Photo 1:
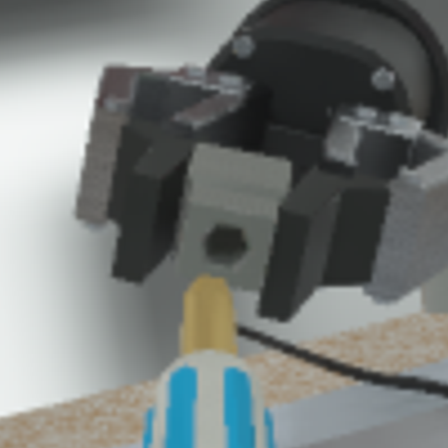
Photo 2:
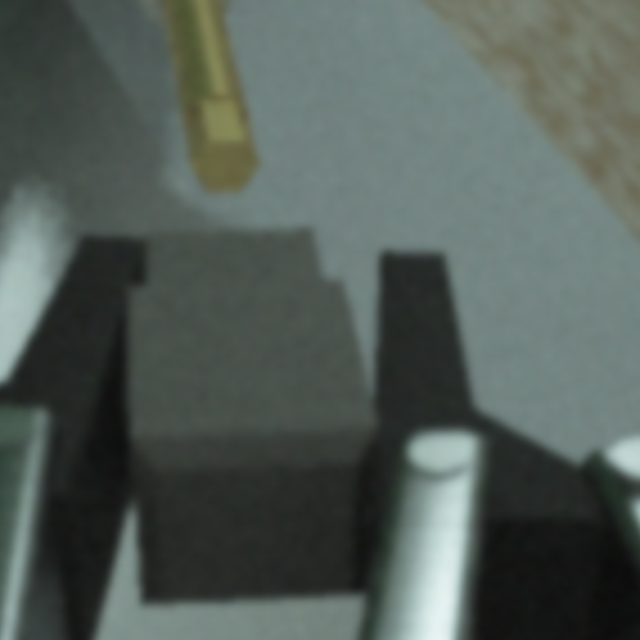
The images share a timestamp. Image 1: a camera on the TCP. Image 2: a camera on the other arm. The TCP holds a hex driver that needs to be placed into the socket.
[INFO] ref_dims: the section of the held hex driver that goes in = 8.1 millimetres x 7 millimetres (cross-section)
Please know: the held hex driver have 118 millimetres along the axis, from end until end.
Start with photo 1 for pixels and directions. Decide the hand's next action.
Tilt the hex driver's tail end 3° left and 4° farther from the camera, pivoting on its tip. Roll it 2° clockwise, as seen from its tail end. Shift the hex driver 1.1 mm right. Then push it straight in.
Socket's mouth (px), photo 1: [225, 247]
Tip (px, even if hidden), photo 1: [208, 296]
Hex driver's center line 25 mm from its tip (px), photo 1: [208, 344]
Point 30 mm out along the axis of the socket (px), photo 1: [213, 305]
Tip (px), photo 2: [225, 168]
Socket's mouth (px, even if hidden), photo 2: [229, 293]
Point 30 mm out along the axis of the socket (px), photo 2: [214, 155]
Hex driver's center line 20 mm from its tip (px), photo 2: [208, 84]
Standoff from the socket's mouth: 26.6 mm
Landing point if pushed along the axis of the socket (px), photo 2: [240, 292]
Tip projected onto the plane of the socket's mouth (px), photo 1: [219, 246]
